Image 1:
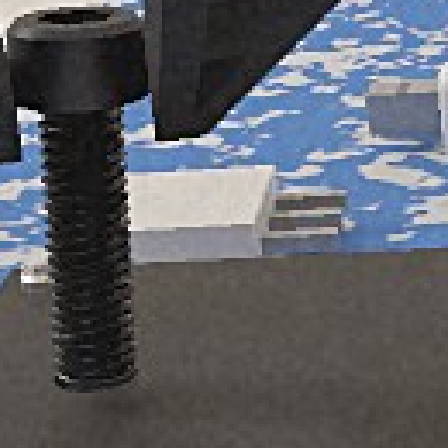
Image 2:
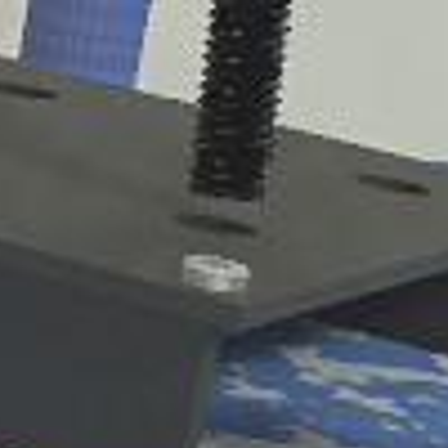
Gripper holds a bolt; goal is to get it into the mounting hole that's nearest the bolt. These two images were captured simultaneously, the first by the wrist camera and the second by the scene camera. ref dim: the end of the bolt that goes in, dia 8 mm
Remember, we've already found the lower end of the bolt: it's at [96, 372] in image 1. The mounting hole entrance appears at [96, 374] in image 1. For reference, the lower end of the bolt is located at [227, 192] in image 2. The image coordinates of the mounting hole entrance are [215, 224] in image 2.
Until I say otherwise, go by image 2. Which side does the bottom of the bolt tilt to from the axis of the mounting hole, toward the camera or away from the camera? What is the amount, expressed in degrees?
Away, 0.9°

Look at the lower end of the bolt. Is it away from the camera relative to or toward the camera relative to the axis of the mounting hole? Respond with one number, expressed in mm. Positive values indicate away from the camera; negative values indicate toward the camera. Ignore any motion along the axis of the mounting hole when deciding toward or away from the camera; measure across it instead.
5

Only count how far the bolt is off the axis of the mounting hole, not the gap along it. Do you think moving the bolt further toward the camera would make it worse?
No
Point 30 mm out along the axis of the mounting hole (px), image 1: [53, 72]
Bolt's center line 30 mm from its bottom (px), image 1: [77, 56]
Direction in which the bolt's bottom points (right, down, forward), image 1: [0.05, 0.98, 0.17]
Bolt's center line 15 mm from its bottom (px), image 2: [248, 26]
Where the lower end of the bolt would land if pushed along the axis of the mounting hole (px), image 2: [222, 216]
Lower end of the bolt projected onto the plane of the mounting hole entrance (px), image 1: [99, 394]
